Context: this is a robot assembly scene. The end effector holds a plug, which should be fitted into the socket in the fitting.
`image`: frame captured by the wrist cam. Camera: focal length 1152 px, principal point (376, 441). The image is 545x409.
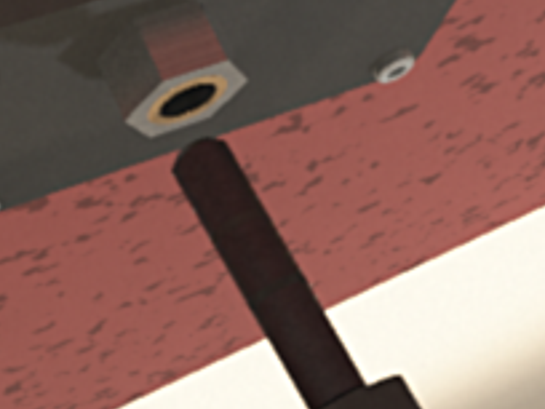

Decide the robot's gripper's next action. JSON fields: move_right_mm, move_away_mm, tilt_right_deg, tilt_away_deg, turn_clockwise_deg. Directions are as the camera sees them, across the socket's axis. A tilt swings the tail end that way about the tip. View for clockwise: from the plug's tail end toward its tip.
{"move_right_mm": 1.6, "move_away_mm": 3.4, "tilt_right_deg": -3, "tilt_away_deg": 4, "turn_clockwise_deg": 0}
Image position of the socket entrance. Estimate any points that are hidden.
(187, 100)
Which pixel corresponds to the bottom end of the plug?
(195, 150)
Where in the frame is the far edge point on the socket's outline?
(193, 111)
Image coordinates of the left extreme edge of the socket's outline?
(158, 114)
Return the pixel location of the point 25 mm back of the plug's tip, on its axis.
(318, 364)
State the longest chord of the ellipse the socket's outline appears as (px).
65 px
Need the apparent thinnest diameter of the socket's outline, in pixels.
25 px
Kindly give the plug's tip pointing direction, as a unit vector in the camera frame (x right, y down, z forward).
[-0.50, -0.86, 0.12]
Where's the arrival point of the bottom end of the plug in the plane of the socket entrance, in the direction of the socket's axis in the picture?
(167, 95)
